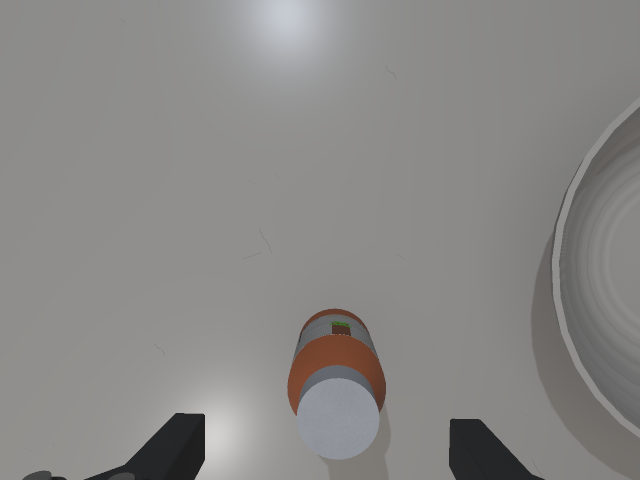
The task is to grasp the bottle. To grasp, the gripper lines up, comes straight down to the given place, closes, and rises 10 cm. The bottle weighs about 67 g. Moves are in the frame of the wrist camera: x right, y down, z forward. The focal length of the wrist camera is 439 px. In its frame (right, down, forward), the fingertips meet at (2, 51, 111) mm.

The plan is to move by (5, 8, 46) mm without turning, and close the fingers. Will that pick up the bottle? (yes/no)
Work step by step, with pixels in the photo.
Open fingertips: (252, 402) and (425, 405)
Their height above the table: 80 mm
Way in: clear.
The fingers overlap it by 9 mm from their tips.
Width at the pads: 27 mm
Once gripped, the pads press on it head-on.
Weight: about 67 g
Center of mass: (335, 369), 1 mm horizontally from the middle of where it's gripped
The pads can hold that.
Answer: yes
